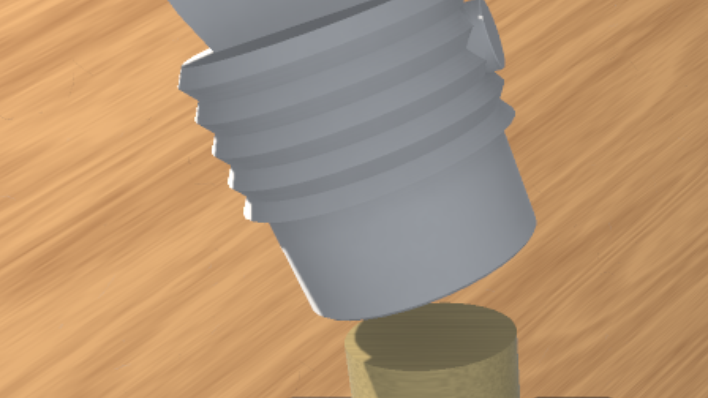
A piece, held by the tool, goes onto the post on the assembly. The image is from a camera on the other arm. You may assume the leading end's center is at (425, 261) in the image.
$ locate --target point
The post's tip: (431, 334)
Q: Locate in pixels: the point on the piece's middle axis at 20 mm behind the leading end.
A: (324, 29)
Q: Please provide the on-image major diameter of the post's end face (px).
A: 172 px
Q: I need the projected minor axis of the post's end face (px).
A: 67 px
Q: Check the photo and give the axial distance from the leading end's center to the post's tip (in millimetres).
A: 6.9 mm
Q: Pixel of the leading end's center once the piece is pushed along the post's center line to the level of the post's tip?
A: (431, 334)
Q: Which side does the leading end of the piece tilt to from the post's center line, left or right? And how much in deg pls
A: Right, 17.3 deg
